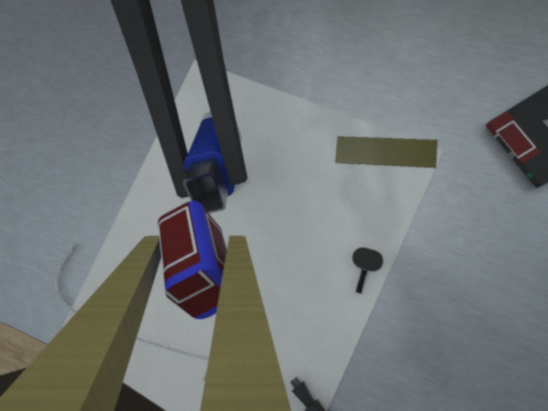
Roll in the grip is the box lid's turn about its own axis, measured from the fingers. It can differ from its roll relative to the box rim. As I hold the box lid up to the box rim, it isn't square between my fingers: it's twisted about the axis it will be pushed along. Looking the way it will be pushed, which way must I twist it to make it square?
Clockwise
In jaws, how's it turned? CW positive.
-23°
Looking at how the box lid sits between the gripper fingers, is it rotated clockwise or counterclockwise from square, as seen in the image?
Counterclockwise
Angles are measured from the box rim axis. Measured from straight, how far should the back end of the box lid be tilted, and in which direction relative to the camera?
4°, toward the camera
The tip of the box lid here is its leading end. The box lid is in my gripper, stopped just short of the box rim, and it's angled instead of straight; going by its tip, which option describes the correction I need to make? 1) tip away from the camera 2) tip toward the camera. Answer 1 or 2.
1
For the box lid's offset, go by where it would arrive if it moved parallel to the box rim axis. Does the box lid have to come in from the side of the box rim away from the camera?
Yes
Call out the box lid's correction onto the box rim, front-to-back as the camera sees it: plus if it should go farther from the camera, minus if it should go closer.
-4.0 mm
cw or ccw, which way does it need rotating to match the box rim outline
cw
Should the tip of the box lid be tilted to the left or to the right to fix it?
The tip should be tilted to the right.
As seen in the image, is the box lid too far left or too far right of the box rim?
Too far left
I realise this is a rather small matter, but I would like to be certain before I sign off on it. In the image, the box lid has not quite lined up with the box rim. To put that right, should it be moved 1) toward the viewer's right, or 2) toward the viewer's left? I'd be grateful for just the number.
1
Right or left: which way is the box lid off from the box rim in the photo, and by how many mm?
Left, 2.0 mm
